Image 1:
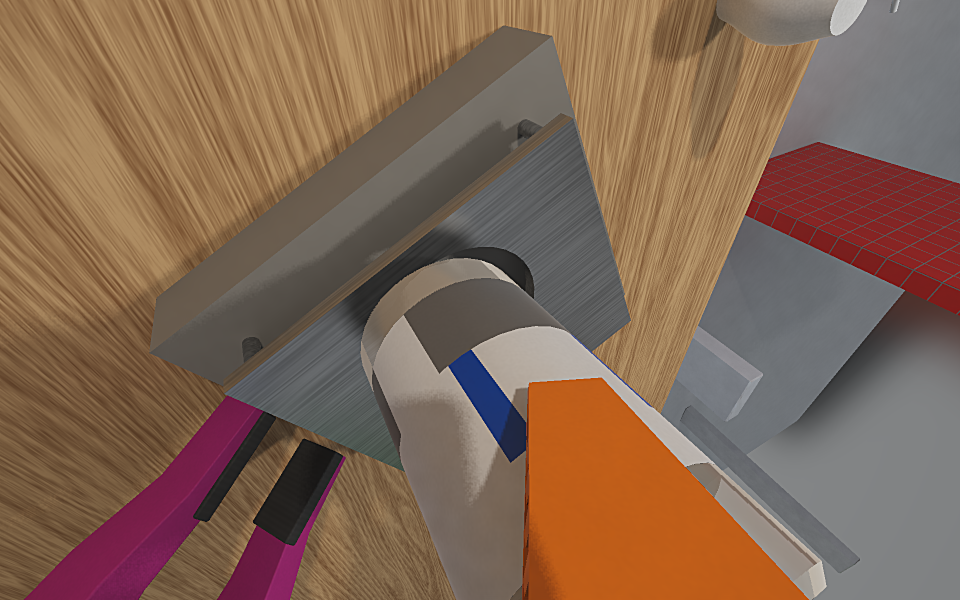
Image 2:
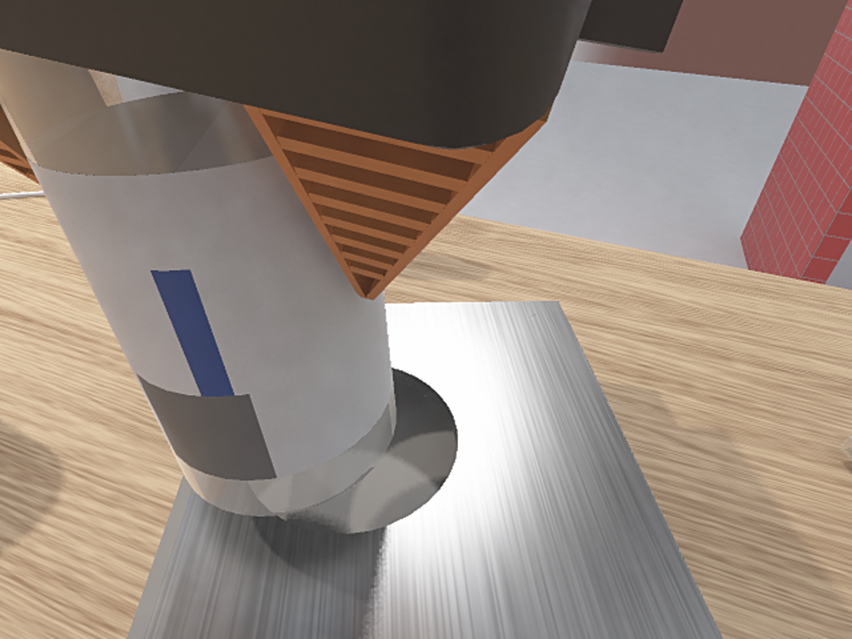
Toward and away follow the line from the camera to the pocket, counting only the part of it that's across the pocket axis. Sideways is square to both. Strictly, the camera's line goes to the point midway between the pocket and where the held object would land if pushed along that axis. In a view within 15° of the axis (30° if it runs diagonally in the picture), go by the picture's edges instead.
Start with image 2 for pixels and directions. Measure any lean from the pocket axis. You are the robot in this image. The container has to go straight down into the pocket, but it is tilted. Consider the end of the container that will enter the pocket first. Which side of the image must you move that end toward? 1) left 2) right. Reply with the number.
1
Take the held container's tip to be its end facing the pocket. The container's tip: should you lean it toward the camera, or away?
away
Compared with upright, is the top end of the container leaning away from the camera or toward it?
away
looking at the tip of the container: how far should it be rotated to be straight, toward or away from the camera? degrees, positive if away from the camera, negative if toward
+3°
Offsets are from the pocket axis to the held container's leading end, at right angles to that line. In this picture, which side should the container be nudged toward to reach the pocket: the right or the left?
It should be nudged toward the right.
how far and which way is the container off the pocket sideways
14.0 mm left
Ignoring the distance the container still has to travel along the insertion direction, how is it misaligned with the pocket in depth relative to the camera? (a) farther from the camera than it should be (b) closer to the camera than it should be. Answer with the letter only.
b
